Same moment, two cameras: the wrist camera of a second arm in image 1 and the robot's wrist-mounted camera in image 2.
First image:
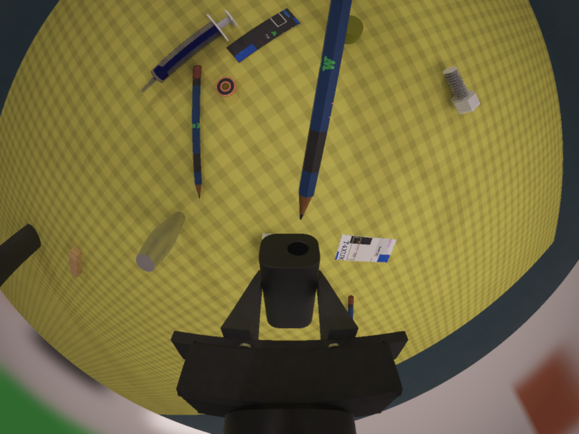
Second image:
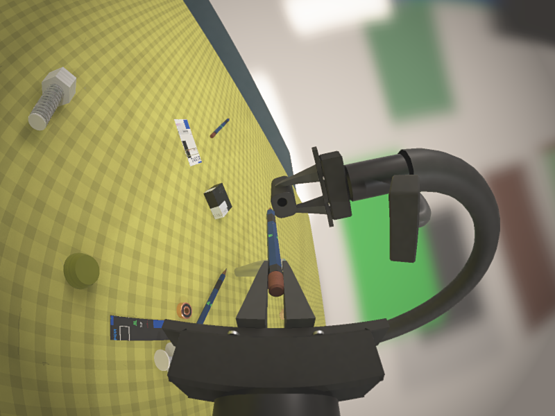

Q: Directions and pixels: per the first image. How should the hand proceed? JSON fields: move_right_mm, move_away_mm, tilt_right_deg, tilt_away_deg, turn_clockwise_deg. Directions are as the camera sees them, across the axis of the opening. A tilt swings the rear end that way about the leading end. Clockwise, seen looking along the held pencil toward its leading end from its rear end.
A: {"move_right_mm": -0.9, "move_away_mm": -13.5, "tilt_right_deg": -8, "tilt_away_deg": 5, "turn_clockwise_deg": 0}
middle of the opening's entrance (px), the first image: (297, 247)
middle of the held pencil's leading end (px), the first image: (300, 219)
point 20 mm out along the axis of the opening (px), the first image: (298, 215)
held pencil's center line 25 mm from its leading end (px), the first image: (308, 178)
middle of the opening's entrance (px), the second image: (282, 202)
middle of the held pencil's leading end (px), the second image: (270, 207)
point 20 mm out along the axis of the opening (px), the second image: (282, 210)
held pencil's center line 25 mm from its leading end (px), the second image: (270, 215)
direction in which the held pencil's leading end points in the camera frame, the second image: [-0.06, -0.31, 0.95]
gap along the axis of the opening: 8.4 mm
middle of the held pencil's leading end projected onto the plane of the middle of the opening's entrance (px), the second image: (270, 204)
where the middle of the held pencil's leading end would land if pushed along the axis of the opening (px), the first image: (300, 232)
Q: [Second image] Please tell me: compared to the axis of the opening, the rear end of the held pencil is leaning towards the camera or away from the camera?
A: towards
